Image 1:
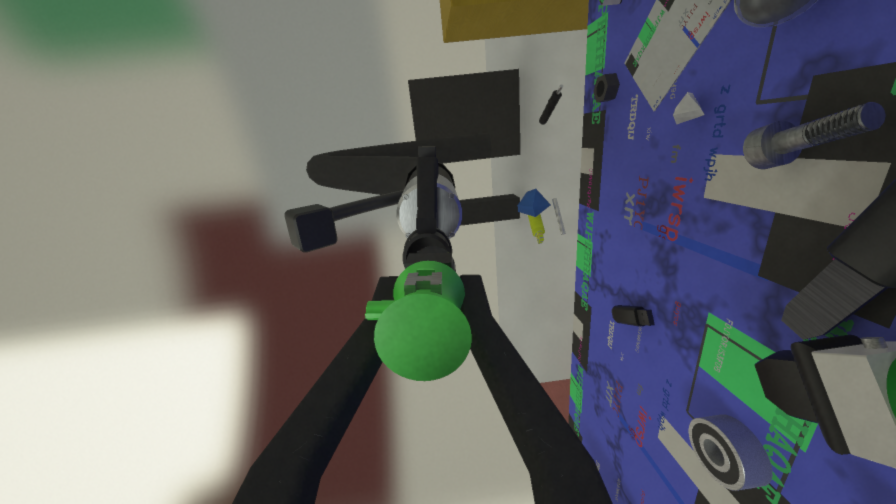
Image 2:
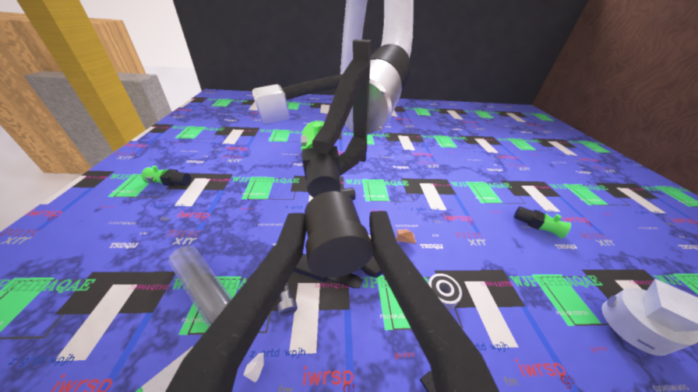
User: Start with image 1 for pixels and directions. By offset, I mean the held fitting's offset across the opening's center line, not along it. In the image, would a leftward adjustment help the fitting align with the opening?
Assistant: Yes
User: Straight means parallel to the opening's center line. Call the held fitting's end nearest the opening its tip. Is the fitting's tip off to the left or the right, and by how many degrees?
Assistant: The right, 2°
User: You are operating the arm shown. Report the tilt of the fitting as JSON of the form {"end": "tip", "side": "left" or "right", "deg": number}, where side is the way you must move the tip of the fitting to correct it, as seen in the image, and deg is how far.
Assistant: {"end": "tip", "side": "left", "deg": 2}
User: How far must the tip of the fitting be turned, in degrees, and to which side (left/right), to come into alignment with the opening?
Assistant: 2 degrees, left
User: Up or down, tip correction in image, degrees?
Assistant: Down 5°
